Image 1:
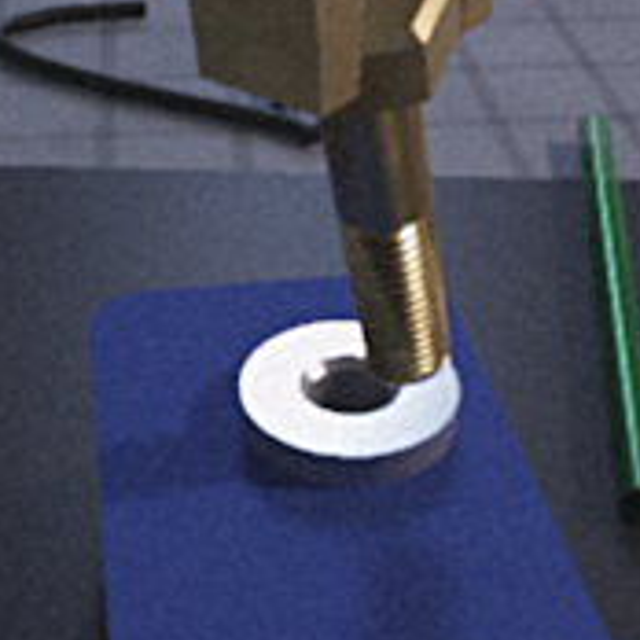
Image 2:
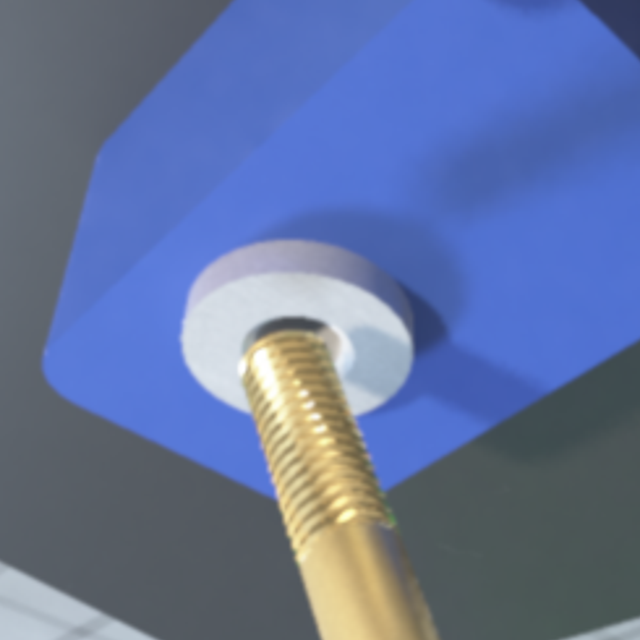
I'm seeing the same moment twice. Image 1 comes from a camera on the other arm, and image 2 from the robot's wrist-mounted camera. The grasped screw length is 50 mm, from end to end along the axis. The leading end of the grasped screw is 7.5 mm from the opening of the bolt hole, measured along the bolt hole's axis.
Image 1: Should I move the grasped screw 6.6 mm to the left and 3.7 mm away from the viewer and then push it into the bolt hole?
No. Swing the grasped screw's back end 8.6° to the right and 16.7° away from the viewer, pivoting on its tip. Then make that move, and slide it straight in.
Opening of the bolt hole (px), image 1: (350, 384)
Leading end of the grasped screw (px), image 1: (407, 355)
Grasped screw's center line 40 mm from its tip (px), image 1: (365, 79)
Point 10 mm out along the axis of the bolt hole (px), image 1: (352, 315)
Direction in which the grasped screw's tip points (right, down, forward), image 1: [0.15, 0.54, 0.82]
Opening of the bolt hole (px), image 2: (297, 353)
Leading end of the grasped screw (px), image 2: (283, 361)
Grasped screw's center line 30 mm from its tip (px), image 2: (366, 596)
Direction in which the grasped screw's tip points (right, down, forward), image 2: [-0.32, -0.74, 0.59]
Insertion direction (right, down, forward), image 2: [0.00, -0.80, 0.60]
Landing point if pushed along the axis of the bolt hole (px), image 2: (288, 309)
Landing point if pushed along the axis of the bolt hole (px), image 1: (403, 406)
